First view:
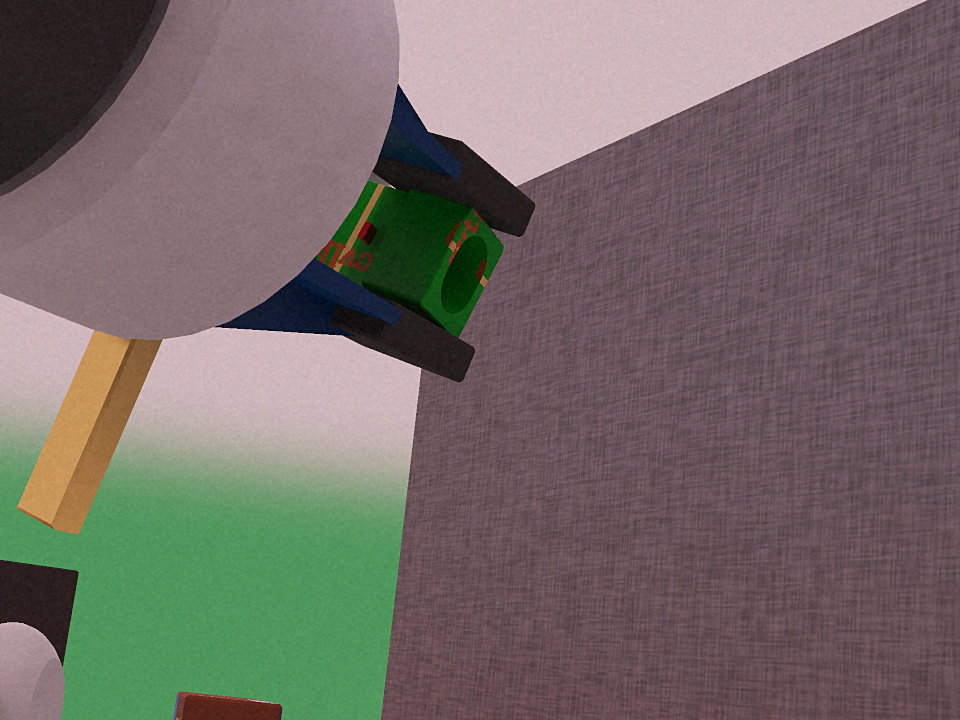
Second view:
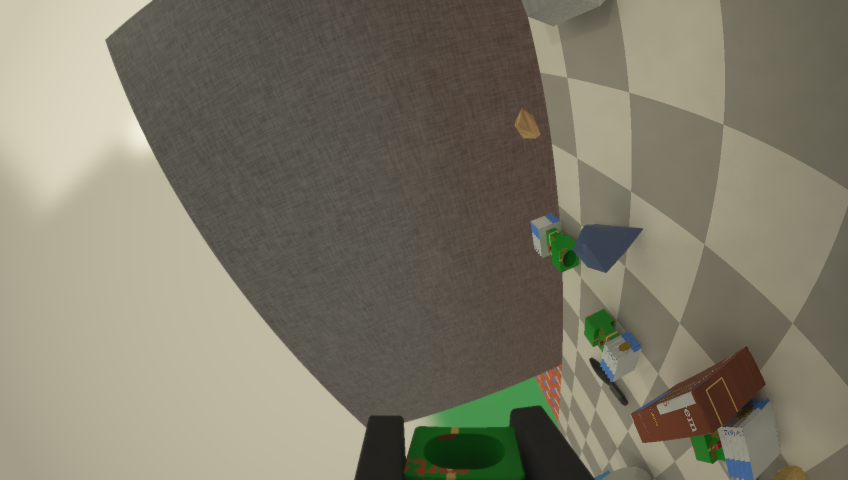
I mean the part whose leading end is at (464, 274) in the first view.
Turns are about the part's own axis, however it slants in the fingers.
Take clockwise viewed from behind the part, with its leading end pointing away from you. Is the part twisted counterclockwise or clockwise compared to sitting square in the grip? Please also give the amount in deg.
counterclockwise, 9°
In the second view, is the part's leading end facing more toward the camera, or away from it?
toward
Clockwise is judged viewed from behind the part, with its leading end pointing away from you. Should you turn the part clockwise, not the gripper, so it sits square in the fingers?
yes
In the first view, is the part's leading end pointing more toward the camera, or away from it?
toward
